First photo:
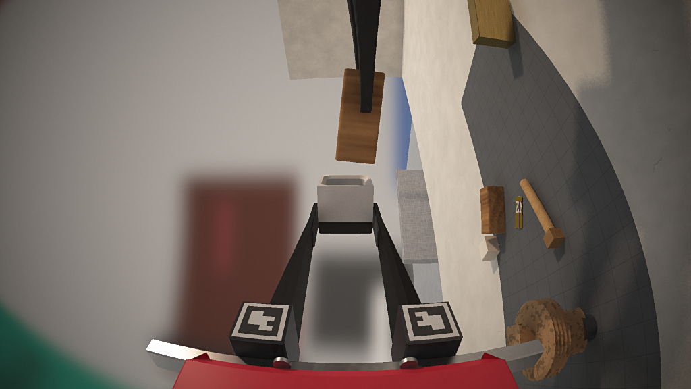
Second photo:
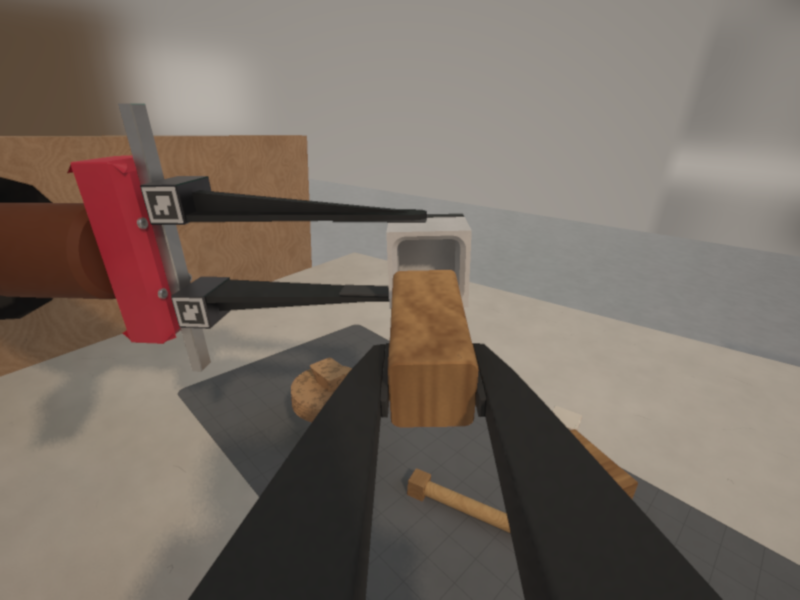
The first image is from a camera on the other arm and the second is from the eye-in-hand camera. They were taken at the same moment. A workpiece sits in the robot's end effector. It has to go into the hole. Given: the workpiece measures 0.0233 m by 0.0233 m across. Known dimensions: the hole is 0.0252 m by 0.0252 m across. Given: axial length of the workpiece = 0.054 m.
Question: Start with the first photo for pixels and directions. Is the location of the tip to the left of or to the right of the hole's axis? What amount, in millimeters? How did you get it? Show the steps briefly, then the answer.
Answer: Tip at [354, 159], hole at [345, 179]
Gap along the axis ≈ 13.2 mm
Pushed straight in, it lands at [354, 180]
Its miss has a component of 9.0 px to the right
Scale that way ≈ 1.59 px/mm
Offset = 9.0 / 1.59 = 5.7 mm
Final answer: Right, 5.7 mm
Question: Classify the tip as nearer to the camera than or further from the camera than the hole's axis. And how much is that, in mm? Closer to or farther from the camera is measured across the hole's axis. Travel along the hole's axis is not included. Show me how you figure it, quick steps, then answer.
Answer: The first photo: tip at [354, 159], hole at [345, 179]
The second photo: tip at [424, 297], hole at [428, 271]
Let g be the gap along the axis, d the offset away from the first photo's camera, and s the offset to the right in the first photo
s ≈ 5.6 mm
In the first photo it looks 12.4 mm out along the axis: 0.98 g + 0.22 d = 12.4
In the second photo it looks -2.8 mm across the axis (right is positive): 0.99 d - 0.12 s = -2.8
Solving: g = 13.1 mm, d = -2.1 mm
Final answer: Nearer, 2.1 mm
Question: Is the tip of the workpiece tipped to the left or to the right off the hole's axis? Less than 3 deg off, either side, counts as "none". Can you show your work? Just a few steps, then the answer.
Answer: Tip at [354, 159]
30 mm back along its center line: [359, 111]
If it were straight, that would be at [354, 110]
The difference has a component of 5.1 px to the right
At about 1.66 px/mm, that's 5.1 / 1.66 = 3.1 mm
Its rear end leans asin(3.1 / 30) = 6° that way, so its tip points to the left
Final answer: Left
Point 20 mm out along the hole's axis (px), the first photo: [345, 148]
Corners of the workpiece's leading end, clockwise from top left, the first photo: [336, 155], [371, 159], [374, 164], [335, 160]
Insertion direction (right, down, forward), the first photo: [0.00, 0.96, 0.27]
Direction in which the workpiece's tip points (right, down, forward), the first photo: [-0.10, 0.96, 0.25]
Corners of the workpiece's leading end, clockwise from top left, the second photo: [393, 271], [455, 270], [453, 321], [395, 322]
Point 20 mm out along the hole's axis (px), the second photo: [431, 290]
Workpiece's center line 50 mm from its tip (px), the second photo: [432, 388]
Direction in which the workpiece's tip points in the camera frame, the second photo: [0.01, -0.50, 0.86]
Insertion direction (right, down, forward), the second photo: [0.02, -0.41, 0.91]
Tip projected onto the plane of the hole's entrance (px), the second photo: [423, 284]
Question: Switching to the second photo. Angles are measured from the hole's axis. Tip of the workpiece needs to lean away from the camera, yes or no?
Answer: Yes
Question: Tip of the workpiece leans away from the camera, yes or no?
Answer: No
